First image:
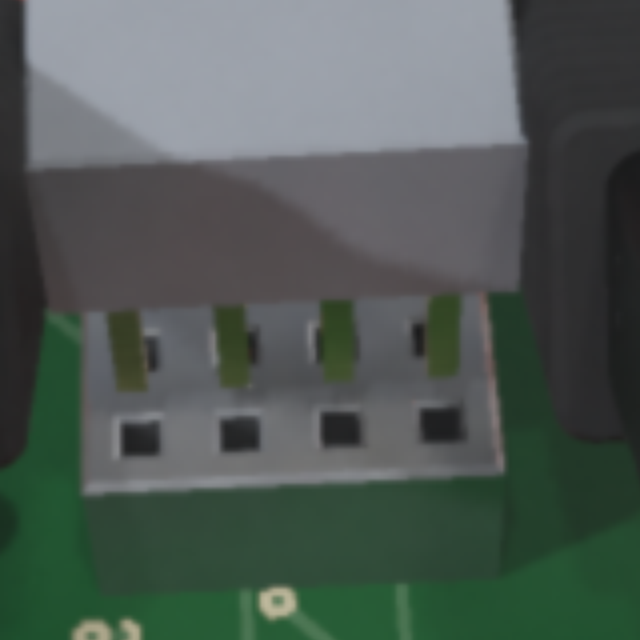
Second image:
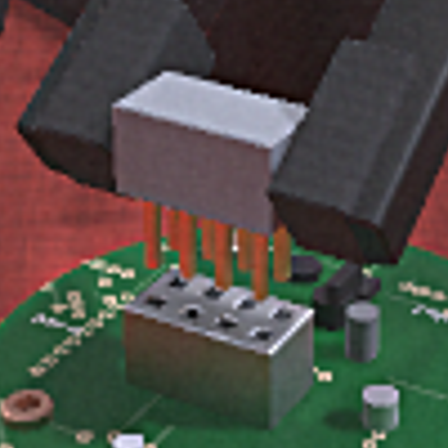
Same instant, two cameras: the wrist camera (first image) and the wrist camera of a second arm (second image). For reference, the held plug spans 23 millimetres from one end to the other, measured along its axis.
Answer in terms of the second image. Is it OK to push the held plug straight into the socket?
Yes. It's lined up and straight, so slide it straight in.
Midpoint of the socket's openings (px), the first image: (287, 385)
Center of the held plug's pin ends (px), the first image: (284, 327)
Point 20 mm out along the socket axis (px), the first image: (274, 159)
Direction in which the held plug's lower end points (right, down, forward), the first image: [0.09, 0.60, 0.79]
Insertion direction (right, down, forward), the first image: [0.09, 0.60, 0.79]
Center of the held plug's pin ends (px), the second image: (217, 271)
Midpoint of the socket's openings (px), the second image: (219, 307)
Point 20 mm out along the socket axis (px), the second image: (217, 166)
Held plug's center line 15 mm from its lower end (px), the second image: (216, 165)
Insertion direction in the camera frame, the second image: [-0.06, 0.90, 0.43]
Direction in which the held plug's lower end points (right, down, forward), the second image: [-0.06, 0.90, 0.43]
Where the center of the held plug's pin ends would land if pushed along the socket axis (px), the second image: (218, 307)
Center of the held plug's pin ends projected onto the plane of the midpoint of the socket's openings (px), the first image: (287, 382)
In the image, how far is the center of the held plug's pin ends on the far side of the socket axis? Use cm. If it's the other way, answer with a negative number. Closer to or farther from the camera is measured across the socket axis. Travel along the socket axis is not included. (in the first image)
0.02
